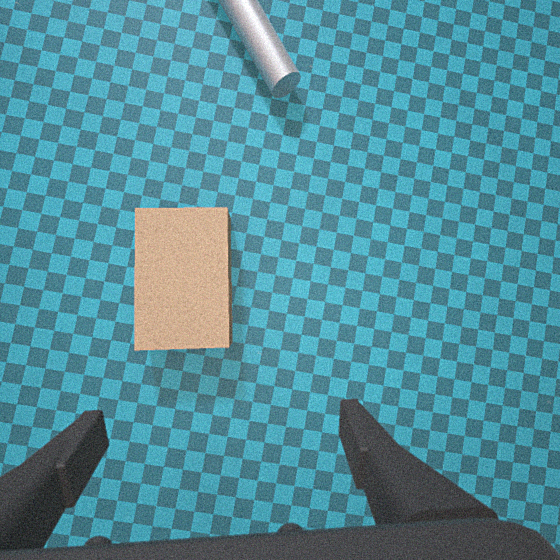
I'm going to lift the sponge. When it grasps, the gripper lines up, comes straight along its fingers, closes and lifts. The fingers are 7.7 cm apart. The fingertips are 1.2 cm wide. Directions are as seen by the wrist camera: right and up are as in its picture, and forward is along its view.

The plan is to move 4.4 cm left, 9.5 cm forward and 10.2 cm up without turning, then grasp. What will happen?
The fingers miss it, and close on air.

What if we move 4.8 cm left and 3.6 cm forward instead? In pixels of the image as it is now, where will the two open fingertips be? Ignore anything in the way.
[41, 390] and [218, 383]

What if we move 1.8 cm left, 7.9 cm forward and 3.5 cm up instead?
[149, 302] and [283, 299]

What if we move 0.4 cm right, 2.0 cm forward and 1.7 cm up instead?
[144, 360] and [338, 353]

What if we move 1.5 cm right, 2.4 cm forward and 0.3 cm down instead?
[175, 408] and [363, 399]

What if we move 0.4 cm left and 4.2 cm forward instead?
[146, 385] and [313, 378]

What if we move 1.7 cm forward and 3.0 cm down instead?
[131, 487] and [331, 475]
